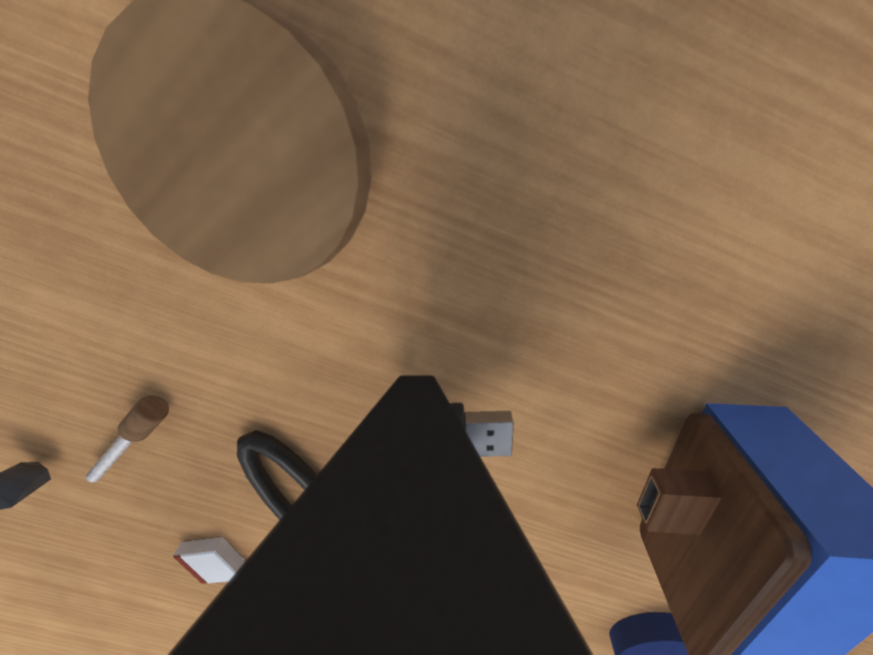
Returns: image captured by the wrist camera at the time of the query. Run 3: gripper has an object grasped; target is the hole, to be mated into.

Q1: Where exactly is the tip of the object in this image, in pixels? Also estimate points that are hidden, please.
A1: (511, 433)
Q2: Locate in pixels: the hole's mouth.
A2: (648, 499)
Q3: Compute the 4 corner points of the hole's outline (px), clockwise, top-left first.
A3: (651, 477), (659, 492), (646, 521), (639, 506)
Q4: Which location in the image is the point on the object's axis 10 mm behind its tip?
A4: (472, 434)
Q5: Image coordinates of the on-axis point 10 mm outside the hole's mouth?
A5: (611, 497)
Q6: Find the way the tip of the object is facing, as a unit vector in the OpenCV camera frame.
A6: [1.00, -0.04, -0.05]
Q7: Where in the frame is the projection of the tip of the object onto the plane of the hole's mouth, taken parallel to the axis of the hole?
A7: (668, 441)
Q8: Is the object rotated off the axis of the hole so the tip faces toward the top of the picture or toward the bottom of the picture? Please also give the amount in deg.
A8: up, 4.4°
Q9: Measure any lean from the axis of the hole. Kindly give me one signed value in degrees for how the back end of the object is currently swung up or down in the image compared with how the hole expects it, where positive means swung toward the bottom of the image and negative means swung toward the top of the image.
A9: +4.4°
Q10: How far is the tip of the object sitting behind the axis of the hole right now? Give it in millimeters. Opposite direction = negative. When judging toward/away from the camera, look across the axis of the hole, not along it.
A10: -14.2
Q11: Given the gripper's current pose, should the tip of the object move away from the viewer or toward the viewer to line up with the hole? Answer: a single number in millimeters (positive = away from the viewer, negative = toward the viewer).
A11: 14.2
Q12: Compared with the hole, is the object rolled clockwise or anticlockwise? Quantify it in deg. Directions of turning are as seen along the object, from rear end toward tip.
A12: clockwise, 0.6°
